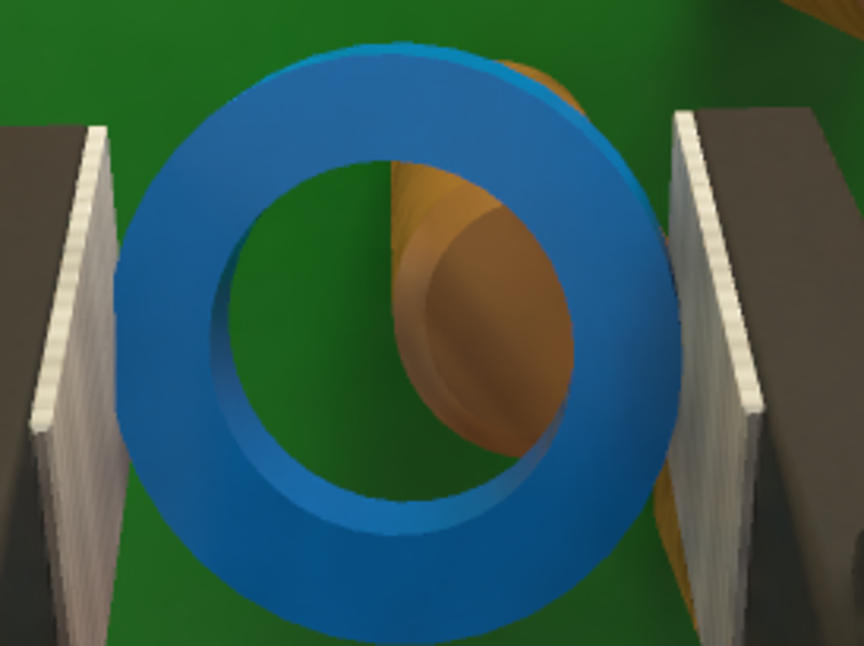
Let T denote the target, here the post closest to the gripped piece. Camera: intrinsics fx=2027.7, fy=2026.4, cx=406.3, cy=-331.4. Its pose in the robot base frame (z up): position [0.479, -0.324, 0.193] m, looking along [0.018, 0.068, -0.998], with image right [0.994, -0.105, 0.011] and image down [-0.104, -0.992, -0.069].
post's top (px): x=541, y=317
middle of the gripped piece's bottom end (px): x=401, y=322
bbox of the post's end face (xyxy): [424, 198, 658, 437]
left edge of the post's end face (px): x=424, y=317
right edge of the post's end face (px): x=658, y=316
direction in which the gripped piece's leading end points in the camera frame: [0.12, 0.06, 0.99]

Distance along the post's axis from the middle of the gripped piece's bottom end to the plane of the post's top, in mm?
Can't tell exactly when looking along the axis: about 2 to 17 mm. A look from the side would settle it.
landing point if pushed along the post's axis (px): x=400, y=287
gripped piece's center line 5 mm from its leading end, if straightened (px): x=401, y=344

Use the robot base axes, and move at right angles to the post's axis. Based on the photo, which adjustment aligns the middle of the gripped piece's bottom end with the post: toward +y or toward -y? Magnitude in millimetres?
2.8 mm -y

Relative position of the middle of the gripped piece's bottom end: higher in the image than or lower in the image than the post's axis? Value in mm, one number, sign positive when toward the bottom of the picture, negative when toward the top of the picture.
-1.9

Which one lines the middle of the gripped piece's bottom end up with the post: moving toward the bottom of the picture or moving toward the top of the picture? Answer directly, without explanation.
down

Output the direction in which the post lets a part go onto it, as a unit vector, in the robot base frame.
[0.00, 0.00, -1.00]

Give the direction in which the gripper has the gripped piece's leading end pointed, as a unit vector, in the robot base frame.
[0.13, 0.00, -0.99]

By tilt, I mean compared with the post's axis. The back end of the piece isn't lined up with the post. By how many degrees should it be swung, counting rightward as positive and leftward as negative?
+7.6°

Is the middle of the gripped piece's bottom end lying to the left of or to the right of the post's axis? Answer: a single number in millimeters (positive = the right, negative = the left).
-9.1

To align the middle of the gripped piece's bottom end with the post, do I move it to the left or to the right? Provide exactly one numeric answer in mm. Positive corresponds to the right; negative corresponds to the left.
9.1
